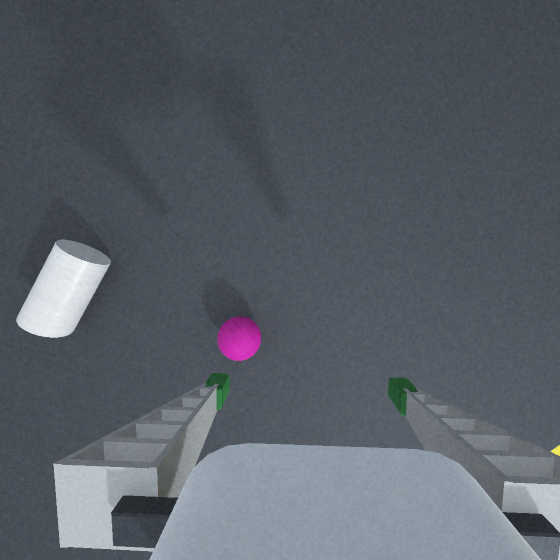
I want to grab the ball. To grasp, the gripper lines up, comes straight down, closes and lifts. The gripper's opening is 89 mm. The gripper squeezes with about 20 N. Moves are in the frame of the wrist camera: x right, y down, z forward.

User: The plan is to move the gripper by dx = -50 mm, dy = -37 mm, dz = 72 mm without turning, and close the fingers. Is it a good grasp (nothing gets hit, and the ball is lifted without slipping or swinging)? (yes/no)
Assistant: no
